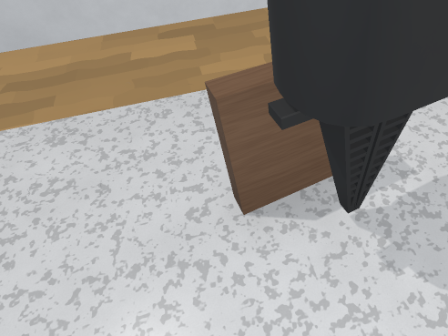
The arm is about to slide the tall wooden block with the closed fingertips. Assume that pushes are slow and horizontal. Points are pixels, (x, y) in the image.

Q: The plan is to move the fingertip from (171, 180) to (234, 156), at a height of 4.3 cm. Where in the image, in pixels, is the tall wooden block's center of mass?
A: (282, 137)

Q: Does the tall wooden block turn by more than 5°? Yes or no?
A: No
